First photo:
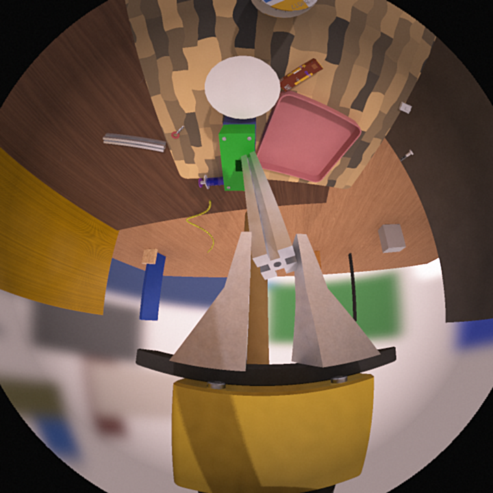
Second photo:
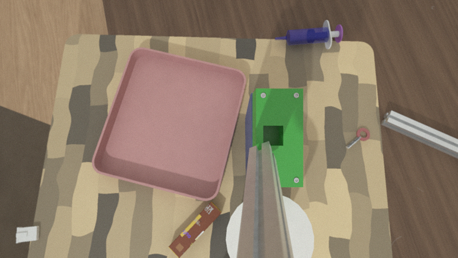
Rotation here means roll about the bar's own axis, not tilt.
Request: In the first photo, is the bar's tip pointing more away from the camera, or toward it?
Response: Away
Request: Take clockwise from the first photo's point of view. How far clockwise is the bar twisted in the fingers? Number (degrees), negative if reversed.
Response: -22
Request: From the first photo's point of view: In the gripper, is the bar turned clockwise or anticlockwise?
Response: Anticlockwise
